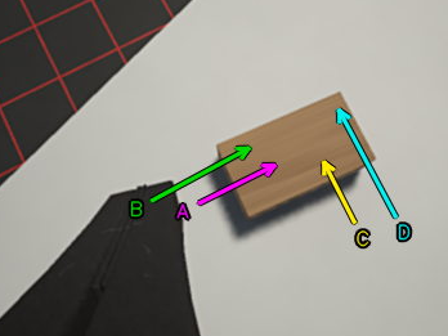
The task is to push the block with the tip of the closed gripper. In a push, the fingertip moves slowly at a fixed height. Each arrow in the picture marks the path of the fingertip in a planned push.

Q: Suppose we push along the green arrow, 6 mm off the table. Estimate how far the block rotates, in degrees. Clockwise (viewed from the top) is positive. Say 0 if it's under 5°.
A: 10
